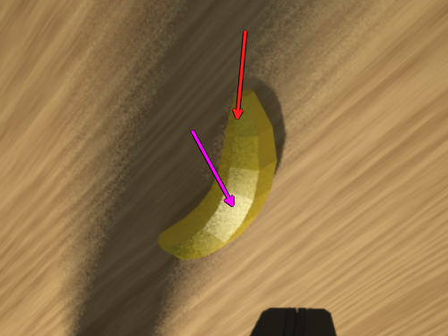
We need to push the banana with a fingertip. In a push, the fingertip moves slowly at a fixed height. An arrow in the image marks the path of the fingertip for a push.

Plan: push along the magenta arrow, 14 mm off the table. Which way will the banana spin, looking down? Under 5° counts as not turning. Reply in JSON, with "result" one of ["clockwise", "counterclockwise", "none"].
{"result": "clockwise"}
